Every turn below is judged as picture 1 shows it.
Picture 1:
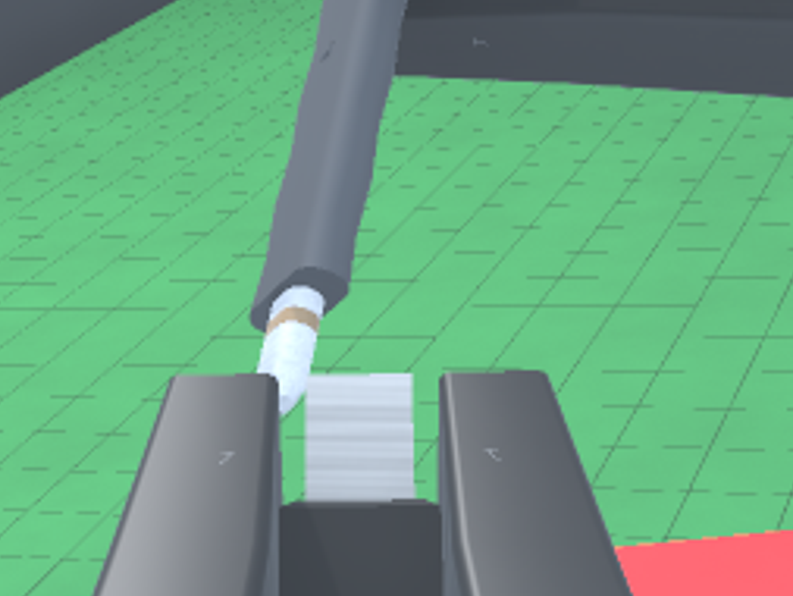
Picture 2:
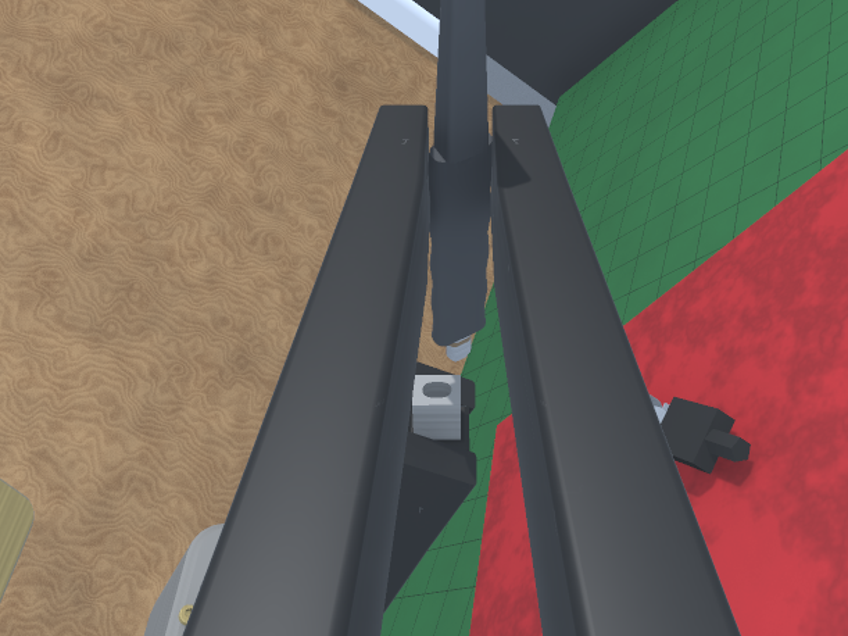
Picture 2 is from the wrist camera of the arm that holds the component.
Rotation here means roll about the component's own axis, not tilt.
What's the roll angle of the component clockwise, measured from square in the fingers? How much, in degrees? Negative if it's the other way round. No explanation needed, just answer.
30
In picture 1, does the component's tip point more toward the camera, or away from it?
toward
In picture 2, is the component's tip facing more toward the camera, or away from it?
away
